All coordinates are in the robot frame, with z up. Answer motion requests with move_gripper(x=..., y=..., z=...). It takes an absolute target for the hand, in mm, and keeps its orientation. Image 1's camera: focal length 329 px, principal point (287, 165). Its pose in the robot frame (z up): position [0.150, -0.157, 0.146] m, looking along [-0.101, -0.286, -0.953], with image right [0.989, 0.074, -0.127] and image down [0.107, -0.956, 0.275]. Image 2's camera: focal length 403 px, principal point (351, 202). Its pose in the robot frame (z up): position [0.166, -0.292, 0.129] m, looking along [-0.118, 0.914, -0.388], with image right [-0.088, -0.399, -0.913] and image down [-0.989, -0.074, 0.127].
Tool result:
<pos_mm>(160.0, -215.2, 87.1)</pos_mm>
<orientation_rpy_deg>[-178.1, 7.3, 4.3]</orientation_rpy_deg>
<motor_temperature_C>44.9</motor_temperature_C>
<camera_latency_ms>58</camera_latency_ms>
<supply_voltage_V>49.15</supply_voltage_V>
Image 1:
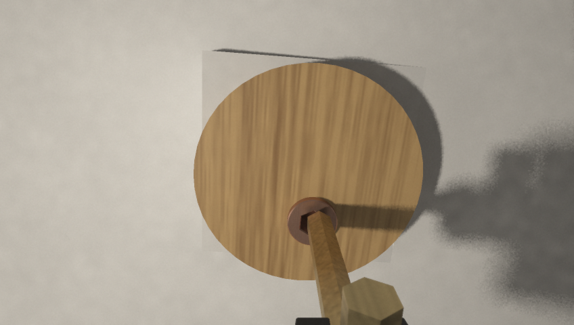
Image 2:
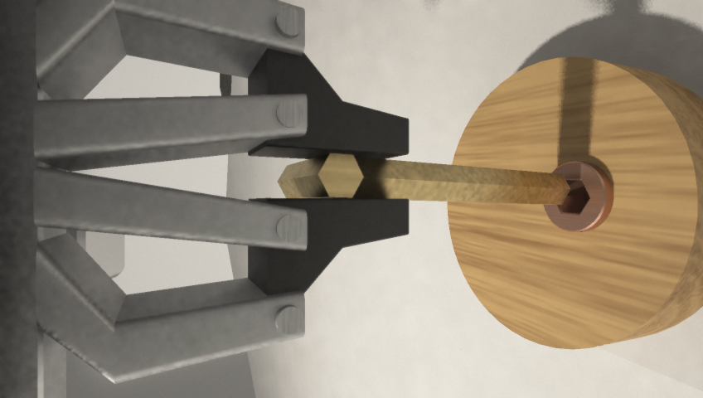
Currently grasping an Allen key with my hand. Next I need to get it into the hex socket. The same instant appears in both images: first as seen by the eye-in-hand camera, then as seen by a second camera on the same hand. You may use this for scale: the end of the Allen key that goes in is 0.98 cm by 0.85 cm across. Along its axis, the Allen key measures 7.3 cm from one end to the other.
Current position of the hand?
(160.0, -215.2, 87.1)
